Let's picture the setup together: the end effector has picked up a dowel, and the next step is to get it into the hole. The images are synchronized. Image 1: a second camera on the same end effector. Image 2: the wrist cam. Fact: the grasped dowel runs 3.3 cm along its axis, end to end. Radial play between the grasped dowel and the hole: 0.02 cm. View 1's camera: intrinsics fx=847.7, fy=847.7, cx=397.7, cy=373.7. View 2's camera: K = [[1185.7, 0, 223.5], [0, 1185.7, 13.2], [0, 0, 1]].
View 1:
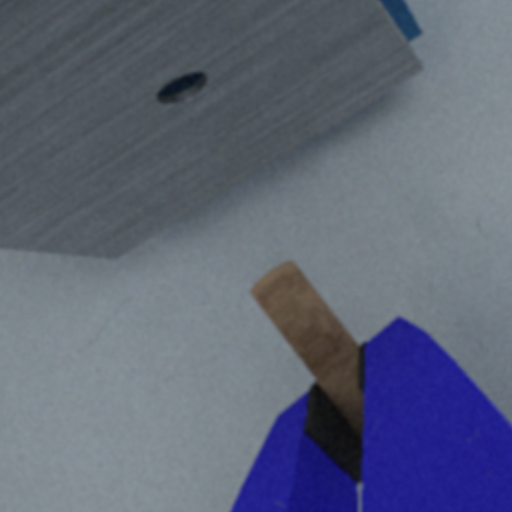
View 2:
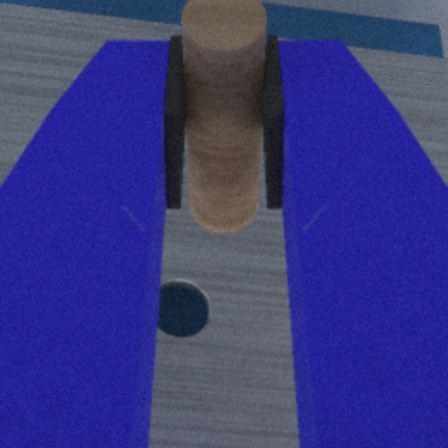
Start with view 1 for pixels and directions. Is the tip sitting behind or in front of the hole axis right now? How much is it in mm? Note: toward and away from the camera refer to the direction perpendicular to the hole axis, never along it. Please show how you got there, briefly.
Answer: View 1: tip at (272, 277), hole at (183, 89)
View 2: tip at (224, 203), hole at (179, 307)
Let g be the gap along the axis, d the offset away from view 1's camera, and s the offset to the right in view 1
s ≈ -0.9 mm
In view 1 it looks 28.1 mm out along the axis: 0.91 g + 0.41 d = 28.1
In view 2 it looks 12.6 mm out along the axis: 0.48 g + 0.88 d + 0.02 s = 12.6
Solving: g = 32.4 mm, d = -3.3 mm
Answer: 3.3 mm in front
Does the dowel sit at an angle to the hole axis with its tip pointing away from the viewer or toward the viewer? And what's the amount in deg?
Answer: 4 deg away
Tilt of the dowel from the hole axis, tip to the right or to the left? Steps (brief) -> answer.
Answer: Tip at (272, 277)
20 mm back along its center line: (355, 385)
If it were straight, that would be at (334, 399)
The difference has a component of 24.7 px to the right
At about 6.91 px/mm, that's 24.7 / 6.91 = 3.6 mm
Its back end leans asin(3.6 / 20) = 10° that way, so its tip points to the left
Answer: Left
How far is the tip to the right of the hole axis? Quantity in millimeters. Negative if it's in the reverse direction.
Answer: -0.9
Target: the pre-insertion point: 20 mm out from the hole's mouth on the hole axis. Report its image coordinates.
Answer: (243, 206)
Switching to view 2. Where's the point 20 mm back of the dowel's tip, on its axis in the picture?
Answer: (224, 97)
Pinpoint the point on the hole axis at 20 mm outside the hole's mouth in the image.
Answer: (205, 232)
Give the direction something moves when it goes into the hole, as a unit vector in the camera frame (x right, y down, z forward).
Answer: [-0.19, 0.65, 0.74]
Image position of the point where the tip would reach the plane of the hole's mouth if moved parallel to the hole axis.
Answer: (178, 329)
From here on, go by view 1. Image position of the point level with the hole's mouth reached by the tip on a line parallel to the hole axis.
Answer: (173, 84)
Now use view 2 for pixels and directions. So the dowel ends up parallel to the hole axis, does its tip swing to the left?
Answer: Yes
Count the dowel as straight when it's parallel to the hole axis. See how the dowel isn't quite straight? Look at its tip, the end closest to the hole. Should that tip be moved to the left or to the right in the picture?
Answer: Left
